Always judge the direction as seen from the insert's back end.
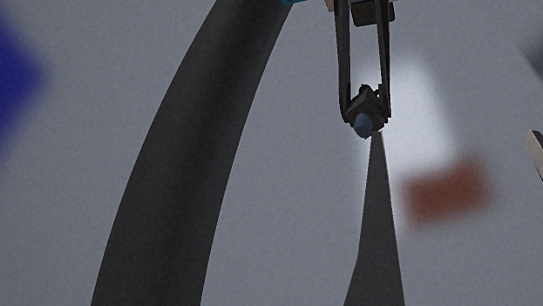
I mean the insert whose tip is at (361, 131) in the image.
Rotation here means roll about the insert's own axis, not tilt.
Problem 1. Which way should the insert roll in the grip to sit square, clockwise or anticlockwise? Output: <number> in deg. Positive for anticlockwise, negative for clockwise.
+28

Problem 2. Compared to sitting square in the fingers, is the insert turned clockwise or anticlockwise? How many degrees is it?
clockwise, 28°
